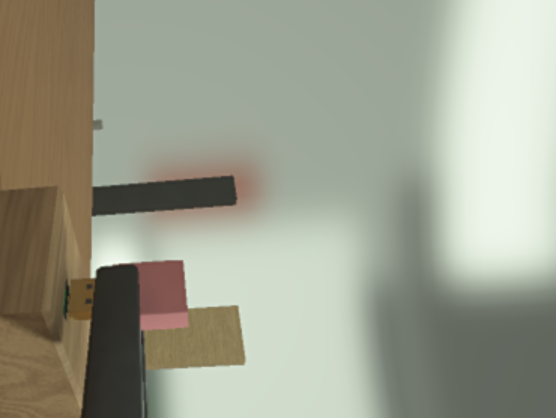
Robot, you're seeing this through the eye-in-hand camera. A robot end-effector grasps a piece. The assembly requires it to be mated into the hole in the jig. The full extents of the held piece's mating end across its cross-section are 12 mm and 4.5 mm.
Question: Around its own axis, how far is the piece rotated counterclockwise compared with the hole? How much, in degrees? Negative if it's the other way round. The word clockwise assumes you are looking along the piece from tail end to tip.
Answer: 0
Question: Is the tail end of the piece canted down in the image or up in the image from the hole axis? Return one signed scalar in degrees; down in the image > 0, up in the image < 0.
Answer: 0
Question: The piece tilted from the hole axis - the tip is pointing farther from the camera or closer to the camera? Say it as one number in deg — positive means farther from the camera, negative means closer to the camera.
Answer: 0
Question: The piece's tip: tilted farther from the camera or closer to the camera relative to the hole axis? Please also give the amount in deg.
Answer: 0°
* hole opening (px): (66, 299)
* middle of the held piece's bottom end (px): (70, 299)
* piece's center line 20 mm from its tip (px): (139, 295)
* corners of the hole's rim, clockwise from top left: (66, 277), (69, 288), (66, 322), (62, 312)
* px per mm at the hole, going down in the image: 3.5
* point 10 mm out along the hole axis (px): (100, 297)
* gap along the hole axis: 1.3 mm
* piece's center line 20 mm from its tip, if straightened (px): (139, 295)
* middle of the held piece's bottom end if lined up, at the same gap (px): (70, 299)
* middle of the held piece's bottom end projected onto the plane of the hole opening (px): (66, 300)
